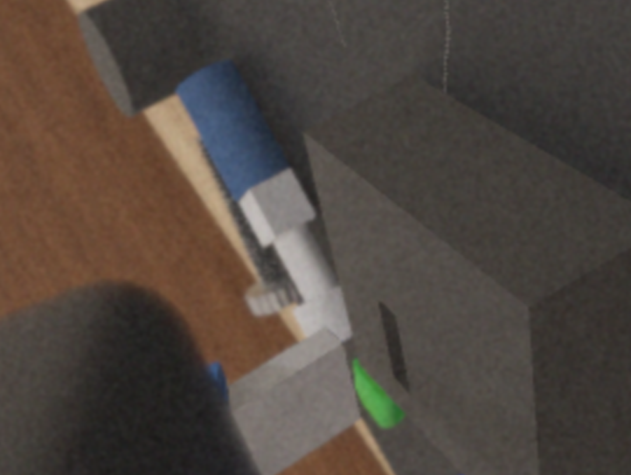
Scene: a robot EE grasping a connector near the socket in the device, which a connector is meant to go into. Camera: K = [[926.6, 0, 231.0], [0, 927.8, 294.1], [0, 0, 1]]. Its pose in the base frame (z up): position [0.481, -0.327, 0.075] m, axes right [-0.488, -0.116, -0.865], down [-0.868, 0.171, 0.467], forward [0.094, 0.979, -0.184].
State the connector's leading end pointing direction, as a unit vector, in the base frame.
[0.04, 0.04, -1.00]

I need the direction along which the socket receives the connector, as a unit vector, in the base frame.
[0.00, 0.00, -1.00]

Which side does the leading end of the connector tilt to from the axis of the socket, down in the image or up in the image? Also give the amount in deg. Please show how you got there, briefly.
Leading end at [344, 373]
20 mm back along its center line: [253, 431]
If it were straight, that would be at [250, 427]
The difference has a component of 5.1 px down in the image
At about 5.67 px/mm, that's 5.1 / 5.67 = 0.9 mm
Its rear end leans asin(0.9 / 20) = 3° that way, so its leading end points up in the image
Answer: Up, 3 degrees

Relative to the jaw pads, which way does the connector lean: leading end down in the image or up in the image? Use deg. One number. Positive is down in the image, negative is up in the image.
-1

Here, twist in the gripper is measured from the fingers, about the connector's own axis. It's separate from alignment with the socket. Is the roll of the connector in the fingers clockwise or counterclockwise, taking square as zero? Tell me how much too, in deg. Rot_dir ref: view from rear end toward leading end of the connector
Clockwise, 21 degrees

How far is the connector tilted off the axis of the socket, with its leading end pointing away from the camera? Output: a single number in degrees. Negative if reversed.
2

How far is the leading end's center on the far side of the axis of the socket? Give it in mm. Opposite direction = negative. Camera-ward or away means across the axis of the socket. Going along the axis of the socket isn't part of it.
2.0
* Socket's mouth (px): [394, 348]
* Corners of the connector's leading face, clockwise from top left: [325, 325], [343, 342], [362, 418], [345, 401]
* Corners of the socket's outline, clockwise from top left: [377, 298], [395, 315], [411, 395], [393, 377]
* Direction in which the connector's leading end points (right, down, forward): [0.84, -0.50, 0.23]
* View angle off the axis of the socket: 72 degrees
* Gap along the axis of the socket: 10.0 mm
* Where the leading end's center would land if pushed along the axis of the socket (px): [390, 347]
